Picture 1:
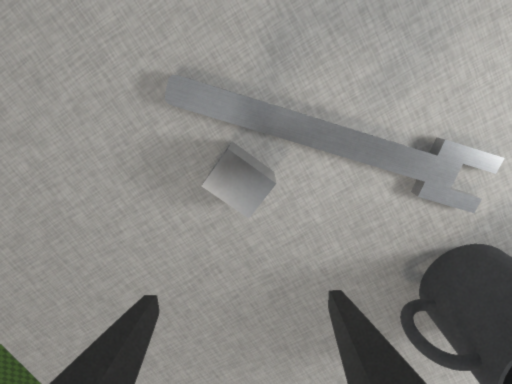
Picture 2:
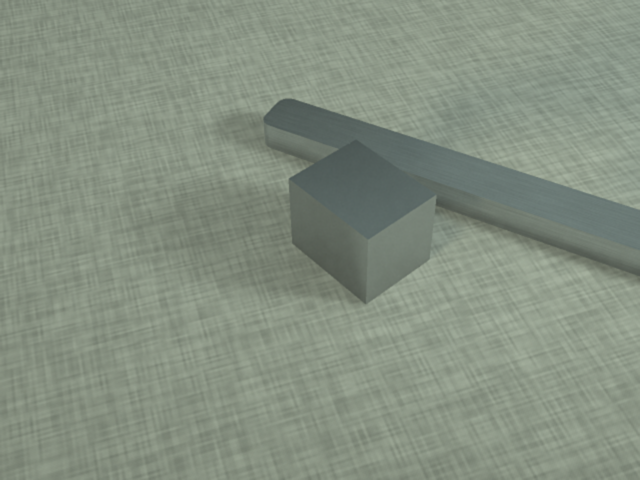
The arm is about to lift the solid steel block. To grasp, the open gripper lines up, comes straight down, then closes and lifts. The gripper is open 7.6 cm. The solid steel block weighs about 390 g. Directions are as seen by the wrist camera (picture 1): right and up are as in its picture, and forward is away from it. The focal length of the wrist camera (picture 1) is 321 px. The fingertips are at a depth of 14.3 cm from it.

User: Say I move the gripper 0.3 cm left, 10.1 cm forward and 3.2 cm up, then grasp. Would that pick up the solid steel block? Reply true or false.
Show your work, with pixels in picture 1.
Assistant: Open fingertips: (195, 214) and (294, 211)
Their height above the table: 3.0 cm
Way in: clear.
The fingers overlap it by 0.4 cm from their tips.
They meet a corner or a slope.
That's too steep for friction to hold.
Answer: false
